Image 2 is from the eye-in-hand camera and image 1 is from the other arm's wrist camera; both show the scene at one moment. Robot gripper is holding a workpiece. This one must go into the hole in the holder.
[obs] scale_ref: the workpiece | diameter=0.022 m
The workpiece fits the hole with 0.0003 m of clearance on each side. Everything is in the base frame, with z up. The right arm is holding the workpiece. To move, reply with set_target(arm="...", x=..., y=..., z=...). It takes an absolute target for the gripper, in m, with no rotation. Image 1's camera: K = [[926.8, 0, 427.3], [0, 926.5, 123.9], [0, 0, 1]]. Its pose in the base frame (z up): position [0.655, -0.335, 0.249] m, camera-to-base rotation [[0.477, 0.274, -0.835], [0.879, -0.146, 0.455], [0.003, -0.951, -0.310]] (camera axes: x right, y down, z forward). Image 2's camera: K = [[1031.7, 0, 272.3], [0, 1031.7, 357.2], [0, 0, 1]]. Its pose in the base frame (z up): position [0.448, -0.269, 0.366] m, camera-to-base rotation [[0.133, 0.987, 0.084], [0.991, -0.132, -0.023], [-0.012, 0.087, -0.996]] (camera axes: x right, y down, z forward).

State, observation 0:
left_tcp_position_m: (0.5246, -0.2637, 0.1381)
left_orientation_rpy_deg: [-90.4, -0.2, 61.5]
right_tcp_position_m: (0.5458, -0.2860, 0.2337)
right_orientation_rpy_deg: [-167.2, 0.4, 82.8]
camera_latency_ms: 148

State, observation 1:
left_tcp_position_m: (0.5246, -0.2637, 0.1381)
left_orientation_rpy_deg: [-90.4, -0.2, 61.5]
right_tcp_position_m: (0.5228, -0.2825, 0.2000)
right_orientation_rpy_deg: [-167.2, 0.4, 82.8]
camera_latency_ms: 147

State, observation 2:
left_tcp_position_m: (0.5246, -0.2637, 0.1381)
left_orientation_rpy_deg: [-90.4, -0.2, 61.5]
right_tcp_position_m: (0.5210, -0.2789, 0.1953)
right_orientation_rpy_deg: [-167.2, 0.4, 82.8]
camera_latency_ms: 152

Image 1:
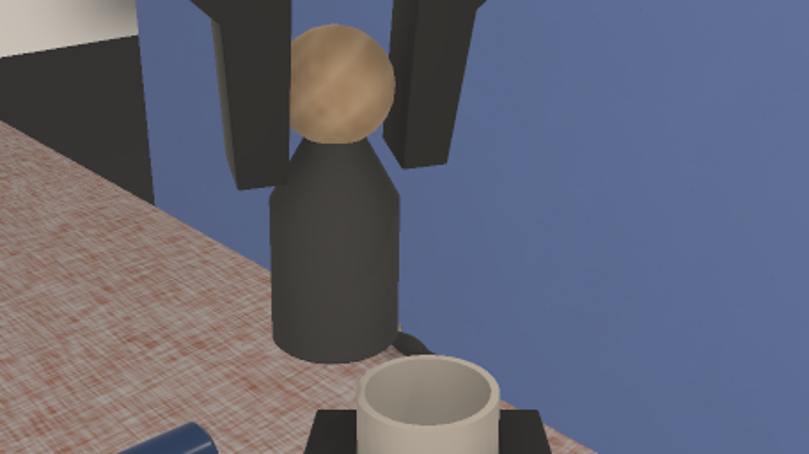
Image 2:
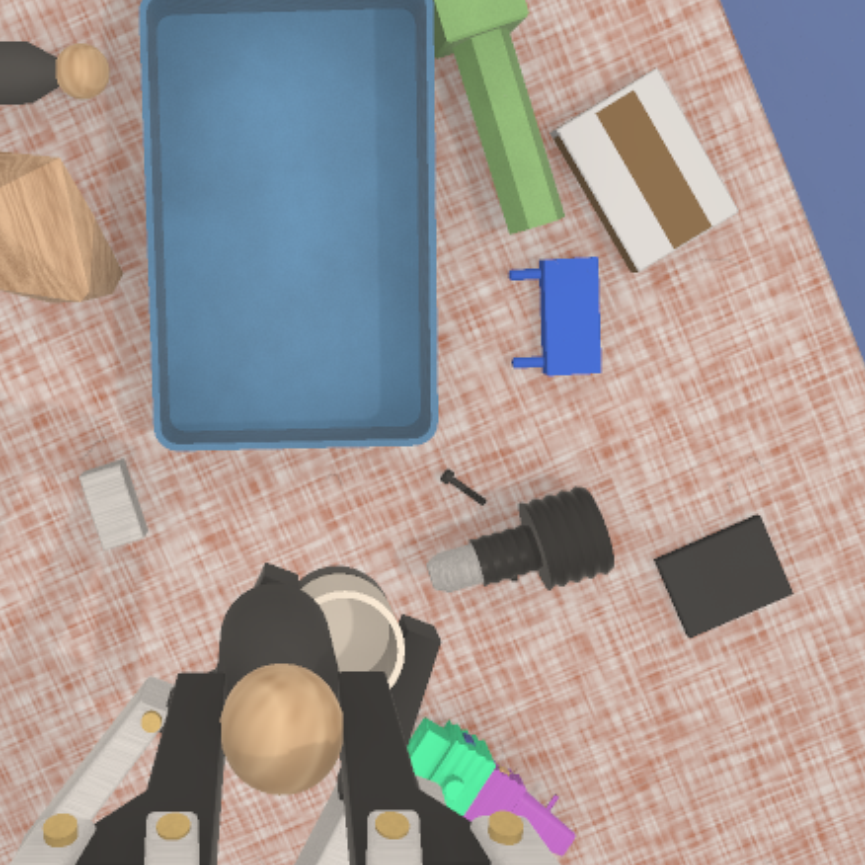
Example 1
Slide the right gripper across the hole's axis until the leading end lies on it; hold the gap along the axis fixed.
set_target(arm="right", x=0.5293, y=-0.2649, z=0.1954)

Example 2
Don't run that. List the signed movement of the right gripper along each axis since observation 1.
(-0.0018, 0.0036, -0.0047)
